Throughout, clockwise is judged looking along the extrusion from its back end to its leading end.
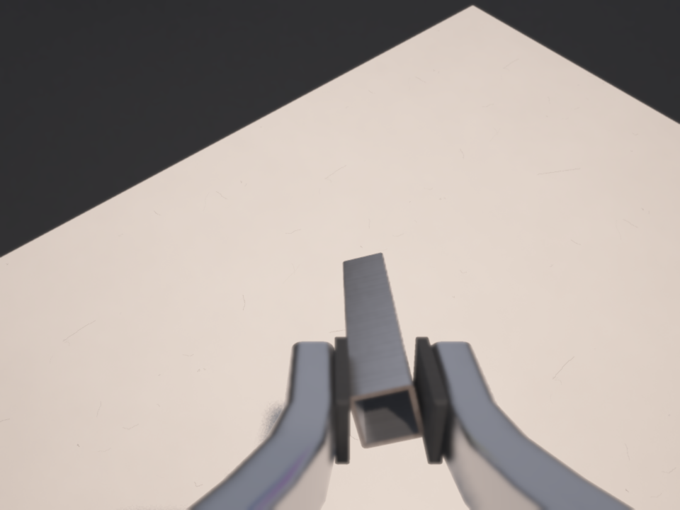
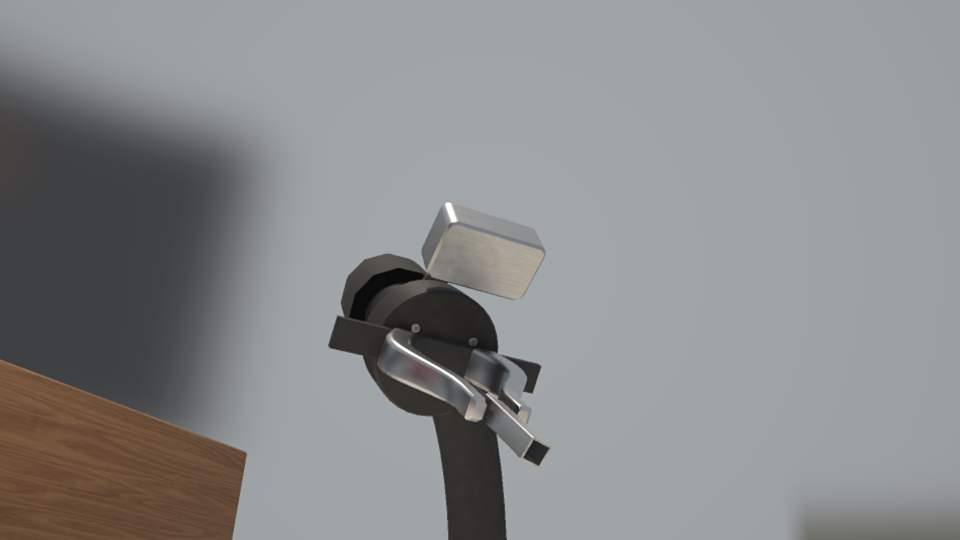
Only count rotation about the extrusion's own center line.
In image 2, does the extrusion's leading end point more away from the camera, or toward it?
toward

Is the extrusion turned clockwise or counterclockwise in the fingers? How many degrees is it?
counterclockwise, 14 degrees
